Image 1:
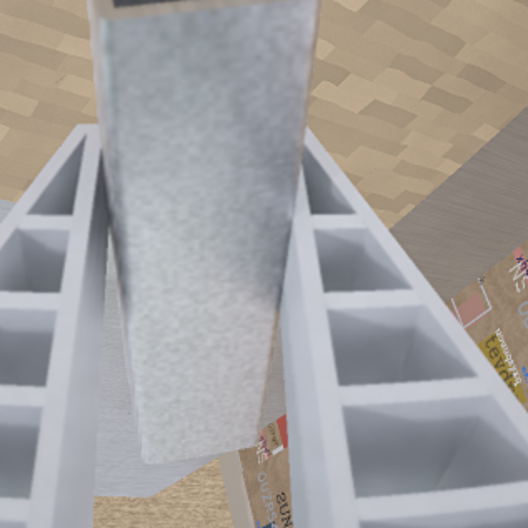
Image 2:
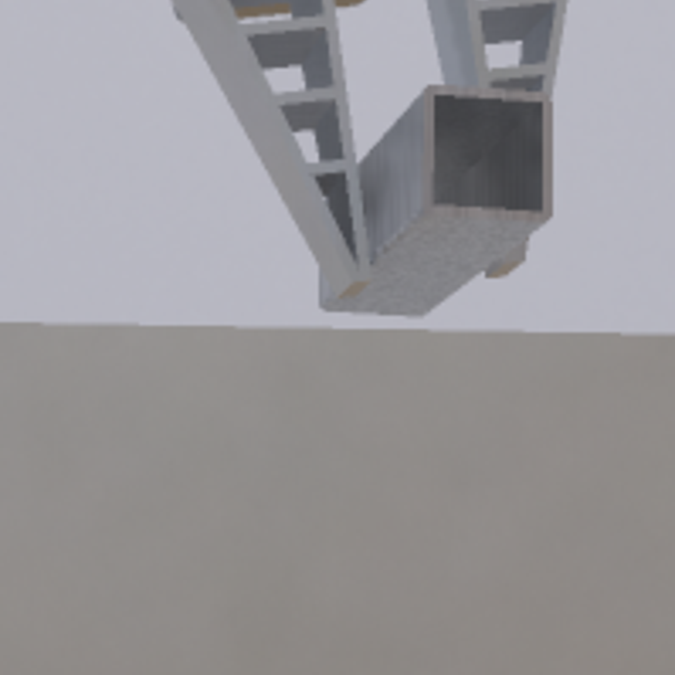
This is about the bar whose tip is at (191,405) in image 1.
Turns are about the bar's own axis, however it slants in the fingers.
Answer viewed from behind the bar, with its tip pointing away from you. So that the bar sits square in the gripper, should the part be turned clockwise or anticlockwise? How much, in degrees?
Clockwise, 11°
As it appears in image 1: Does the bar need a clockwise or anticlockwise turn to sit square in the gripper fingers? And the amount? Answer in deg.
Clockwise, 11°
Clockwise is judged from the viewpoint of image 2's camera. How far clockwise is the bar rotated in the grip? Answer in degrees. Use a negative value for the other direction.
11
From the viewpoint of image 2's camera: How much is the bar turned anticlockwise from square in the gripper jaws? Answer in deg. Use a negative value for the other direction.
-11
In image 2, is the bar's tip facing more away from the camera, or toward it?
Toward
